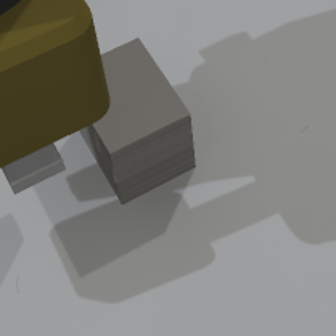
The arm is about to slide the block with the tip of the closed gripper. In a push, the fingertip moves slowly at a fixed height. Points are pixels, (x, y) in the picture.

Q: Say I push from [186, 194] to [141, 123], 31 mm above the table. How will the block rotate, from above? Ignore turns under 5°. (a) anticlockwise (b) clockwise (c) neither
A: c

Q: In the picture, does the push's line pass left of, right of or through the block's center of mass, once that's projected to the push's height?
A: Through it

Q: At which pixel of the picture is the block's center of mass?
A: [130, 121]

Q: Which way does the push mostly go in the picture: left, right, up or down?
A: up
